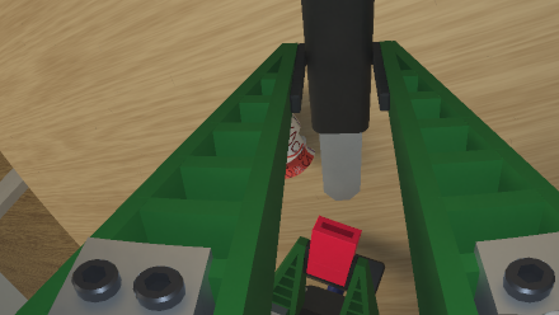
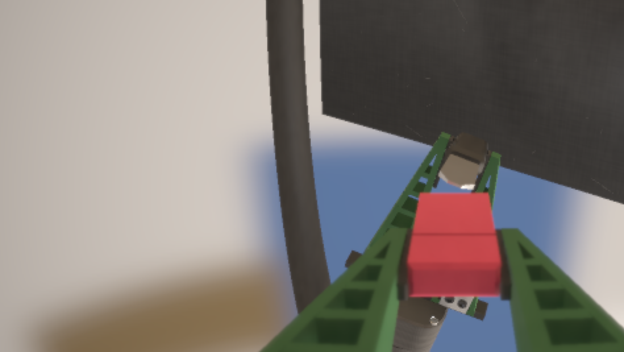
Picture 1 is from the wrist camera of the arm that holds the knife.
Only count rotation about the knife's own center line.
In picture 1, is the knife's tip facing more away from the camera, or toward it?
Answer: away
